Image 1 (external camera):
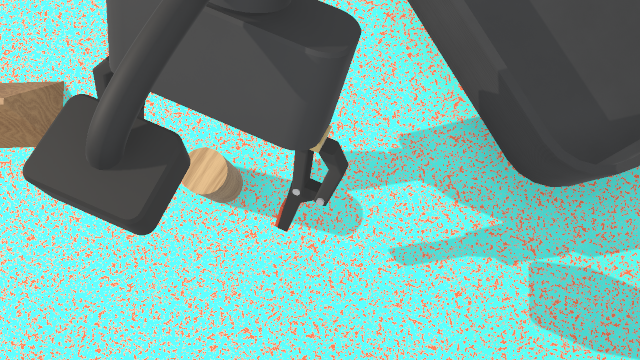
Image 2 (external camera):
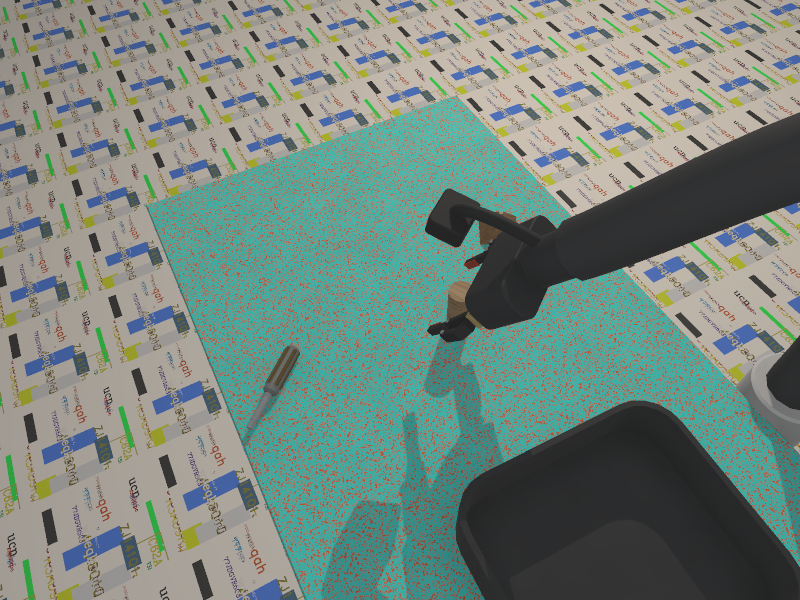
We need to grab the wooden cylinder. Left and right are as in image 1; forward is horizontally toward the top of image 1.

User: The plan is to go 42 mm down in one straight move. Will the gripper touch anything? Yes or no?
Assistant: No
